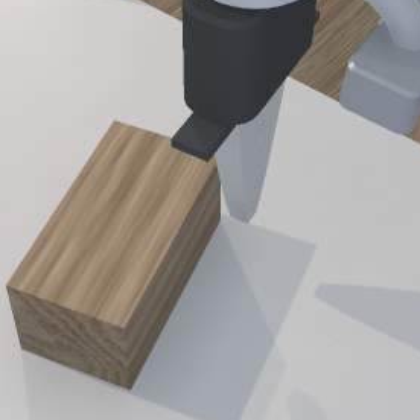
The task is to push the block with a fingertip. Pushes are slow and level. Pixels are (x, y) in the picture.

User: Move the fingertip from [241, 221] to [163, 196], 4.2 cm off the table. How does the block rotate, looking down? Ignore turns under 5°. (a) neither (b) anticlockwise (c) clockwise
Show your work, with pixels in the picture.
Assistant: In the picture, it goes mostly left.
The center of mass is at [122, 250]. Projected to the push's height, it's at [120, 233].
The push's line passes above the center of mass.
Pushing left, above the center of mass, turns it counterclockwise.
Answer: b
